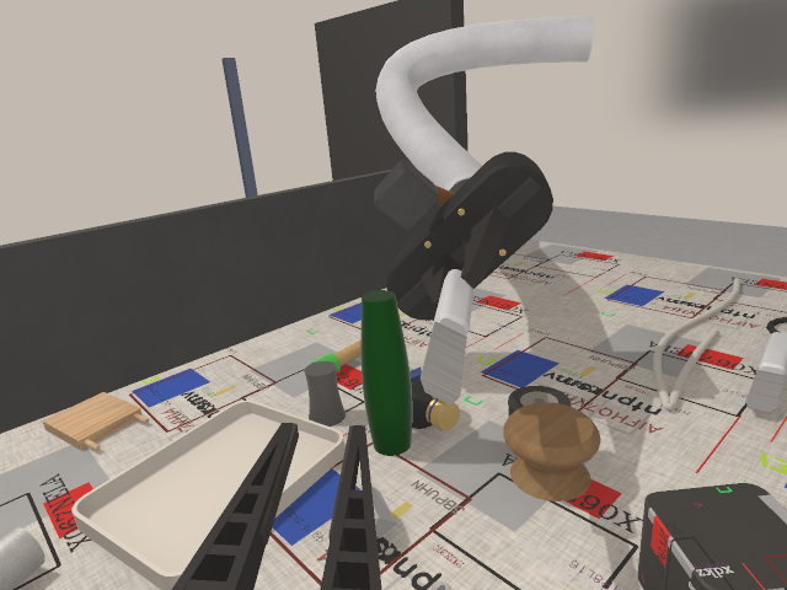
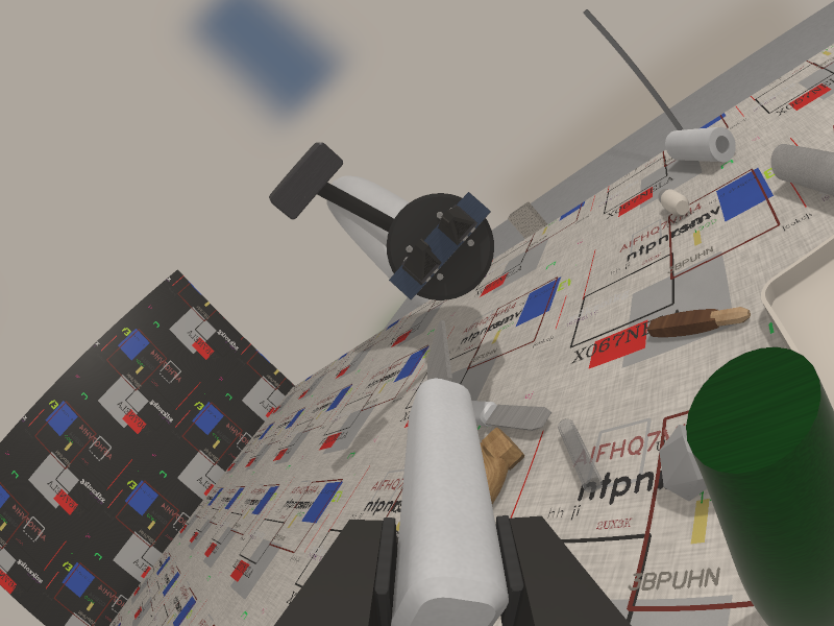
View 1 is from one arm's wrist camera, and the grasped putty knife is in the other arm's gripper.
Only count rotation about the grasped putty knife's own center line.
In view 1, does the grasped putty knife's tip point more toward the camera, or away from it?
toward
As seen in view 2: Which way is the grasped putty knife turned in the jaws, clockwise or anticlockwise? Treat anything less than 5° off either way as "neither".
clockwise
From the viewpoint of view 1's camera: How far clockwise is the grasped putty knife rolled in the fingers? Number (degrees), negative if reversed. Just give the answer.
-18
